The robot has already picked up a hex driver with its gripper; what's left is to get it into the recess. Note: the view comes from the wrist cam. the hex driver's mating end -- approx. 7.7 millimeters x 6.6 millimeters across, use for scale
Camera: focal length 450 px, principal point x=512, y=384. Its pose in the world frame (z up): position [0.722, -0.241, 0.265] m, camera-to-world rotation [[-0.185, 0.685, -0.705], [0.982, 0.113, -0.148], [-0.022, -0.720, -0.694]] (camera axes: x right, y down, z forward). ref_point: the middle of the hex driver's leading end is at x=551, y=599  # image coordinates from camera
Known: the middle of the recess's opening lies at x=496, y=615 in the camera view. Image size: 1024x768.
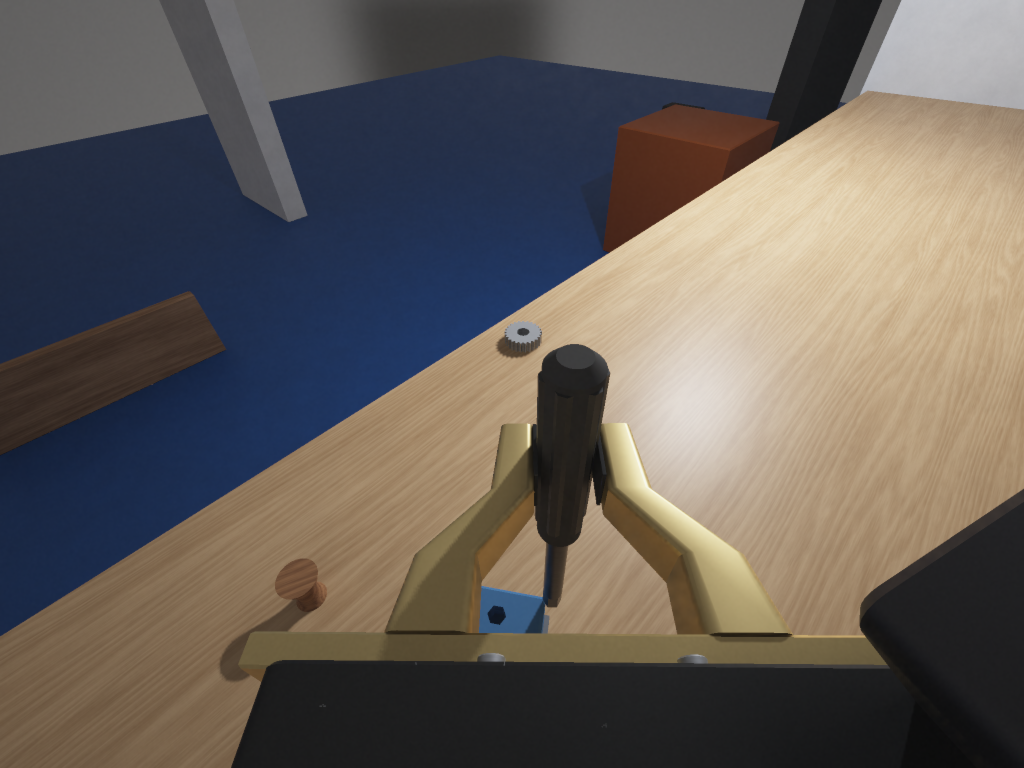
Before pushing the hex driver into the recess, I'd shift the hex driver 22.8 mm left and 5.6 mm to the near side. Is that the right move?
Not yet. Twist the hex driver 10° clockwise, as seen from its upper end. Then make that move, and slide it straight in.
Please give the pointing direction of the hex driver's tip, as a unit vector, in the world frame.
[0.01, 0.00, -1.00]
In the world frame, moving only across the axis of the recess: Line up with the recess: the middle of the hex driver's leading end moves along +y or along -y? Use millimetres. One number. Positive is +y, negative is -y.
-21.5
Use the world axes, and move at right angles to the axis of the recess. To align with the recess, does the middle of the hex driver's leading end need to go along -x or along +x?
+x
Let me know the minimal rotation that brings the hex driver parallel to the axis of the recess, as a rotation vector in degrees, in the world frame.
[0, 0, 0]
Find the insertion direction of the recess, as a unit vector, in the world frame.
[0.00, 0.00, -1.00]
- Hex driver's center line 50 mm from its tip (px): x=557, y=541
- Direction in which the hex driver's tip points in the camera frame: [0.02, 0.72, 0.69]
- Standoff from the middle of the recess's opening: 1.4 mm
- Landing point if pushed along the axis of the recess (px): x=551, y=601
